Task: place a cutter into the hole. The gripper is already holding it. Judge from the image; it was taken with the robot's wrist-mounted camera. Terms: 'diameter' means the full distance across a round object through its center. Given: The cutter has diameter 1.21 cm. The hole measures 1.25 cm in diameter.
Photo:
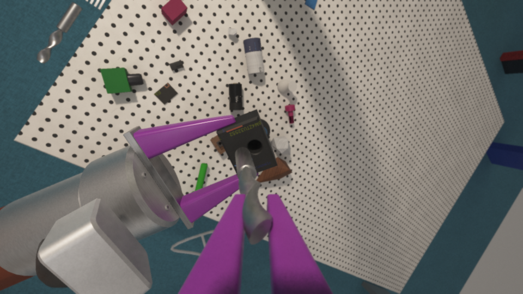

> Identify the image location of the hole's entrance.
(254, 147)
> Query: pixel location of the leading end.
(242, 153)
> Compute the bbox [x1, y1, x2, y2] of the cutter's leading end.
[236, 148, 248, 159]
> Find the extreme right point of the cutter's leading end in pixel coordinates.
(248, 153)
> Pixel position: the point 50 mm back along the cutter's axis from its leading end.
(248, 179)
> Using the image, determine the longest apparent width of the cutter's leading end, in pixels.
12 px
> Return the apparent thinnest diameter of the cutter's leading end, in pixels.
11 px
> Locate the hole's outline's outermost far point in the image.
(254, 153)
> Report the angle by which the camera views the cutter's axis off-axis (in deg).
18°
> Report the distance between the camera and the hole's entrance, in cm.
17.5 cm
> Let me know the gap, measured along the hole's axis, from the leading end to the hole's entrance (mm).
8.5 mm
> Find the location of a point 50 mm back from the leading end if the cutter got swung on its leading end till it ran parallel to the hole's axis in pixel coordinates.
(239, 188)
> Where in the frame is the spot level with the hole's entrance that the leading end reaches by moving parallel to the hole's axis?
(242, 149)
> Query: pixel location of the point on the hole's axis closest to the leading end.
(255, 151)
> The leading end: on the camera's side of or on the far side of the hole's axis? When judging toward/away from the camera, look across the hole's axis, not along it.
Far side
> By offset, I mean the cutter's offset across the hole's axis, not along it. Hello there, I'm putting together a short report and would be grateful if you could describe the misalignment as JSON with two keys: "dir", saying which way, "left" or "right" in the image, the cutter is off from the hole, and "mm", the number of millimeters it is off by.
{"dir": "left", "mm": 10.1}
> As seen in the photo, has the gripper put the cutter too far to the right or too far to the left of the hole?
It has put it too far to the left.
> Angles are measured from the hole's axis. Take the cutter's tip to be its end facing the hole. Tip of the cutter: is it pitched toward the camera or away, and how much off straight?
Away, 7°
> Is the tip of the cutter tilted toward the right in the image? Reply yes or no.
no
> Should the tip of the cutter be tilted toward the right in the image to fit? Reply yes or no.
yes
